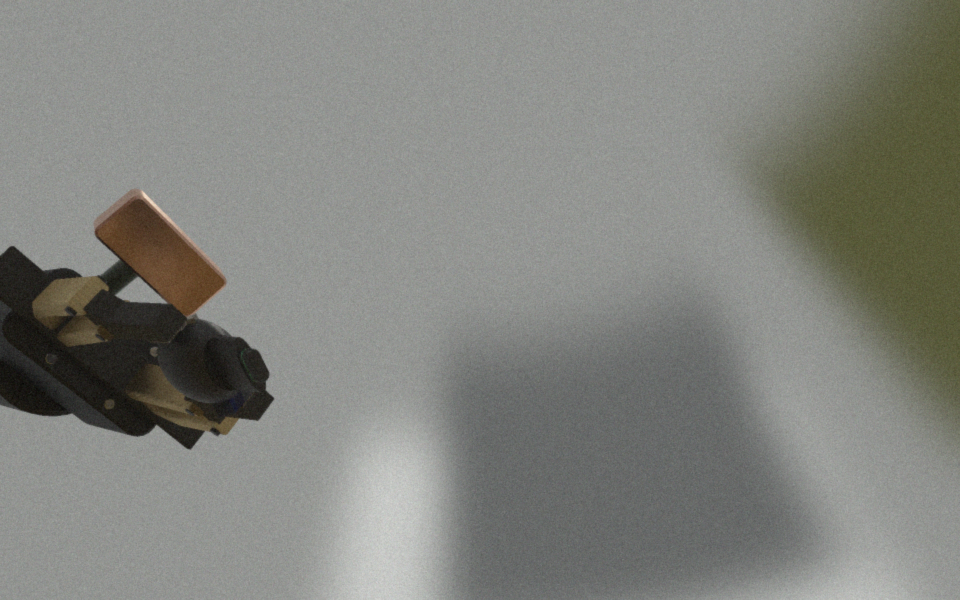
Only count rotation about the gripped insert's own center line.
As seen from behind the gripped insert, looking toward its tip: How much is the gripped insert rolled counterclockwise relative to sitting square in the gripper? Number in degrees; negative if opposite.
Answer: 20
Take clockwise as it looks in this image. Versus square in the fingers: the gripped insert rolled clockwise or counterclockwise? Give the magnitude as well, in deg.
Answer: 20 degrees clockwise
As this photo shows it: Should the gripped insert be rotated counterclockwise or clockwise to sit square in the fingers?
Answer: counterclockwise
